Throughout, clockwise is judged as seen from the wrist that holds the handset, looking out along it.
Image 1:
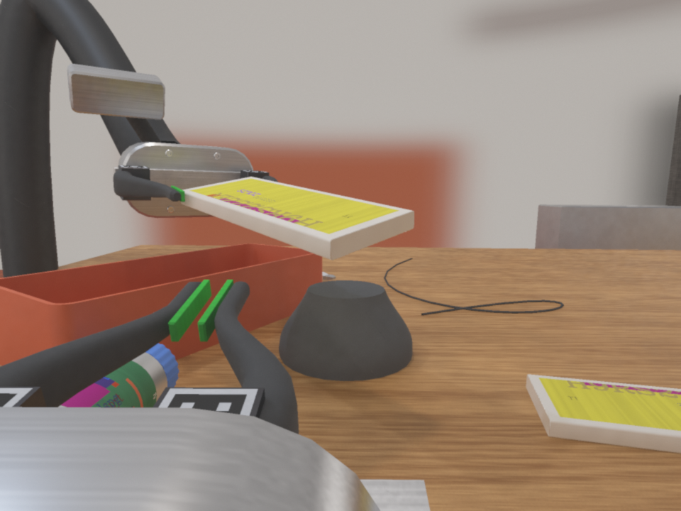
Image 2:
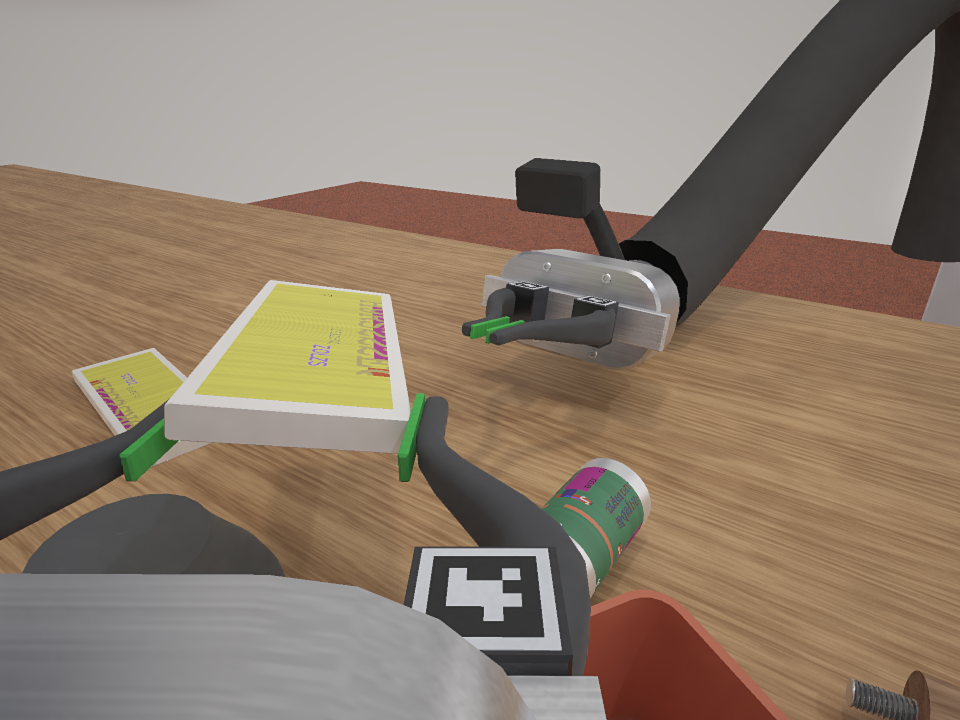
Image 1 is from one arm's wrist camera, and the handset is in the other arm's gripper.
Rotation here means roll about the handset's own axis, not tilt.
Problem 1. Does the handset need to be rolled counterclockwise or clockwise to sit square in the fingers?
counterclockwise

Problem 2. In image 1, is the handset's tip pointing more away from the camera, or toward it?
toward
